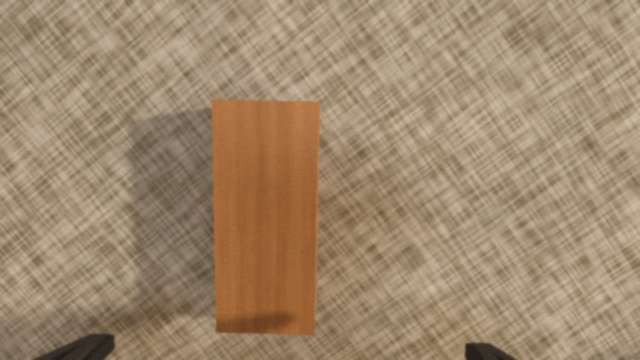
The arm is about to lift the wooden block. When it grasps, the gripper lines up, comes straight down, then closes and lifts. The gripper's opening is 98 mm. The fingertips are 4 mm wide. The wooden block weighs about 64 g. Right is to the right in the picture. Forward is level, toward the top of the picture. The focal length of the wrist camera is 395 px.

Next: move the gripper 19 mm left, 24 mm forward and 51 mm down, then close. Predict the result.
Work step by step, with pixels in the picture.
Open fingertips: (133, 217) and (376, 221)
Their height above the table: 20 mm
Way in: clear.
The fingers overlap it by 12 mm from their tips.
Width at the pads: 37 mm
Once gripped, the pads press on it head-on.
Weight: about 64 g
Center of mass: (270, 212), 2 mm horizontally from the middle of where it's gripped
The pads can hold that.
Answer: It's held firmly, and lifts cleanly.

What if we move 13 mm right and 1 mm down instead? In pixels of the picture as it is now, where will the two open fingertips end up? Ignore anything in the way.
(161, 339) and (509, 347)

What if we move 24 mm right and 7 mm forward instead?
(198, 319) and (552, 327)

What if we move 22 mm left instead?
(38, 340) and (384, 348)
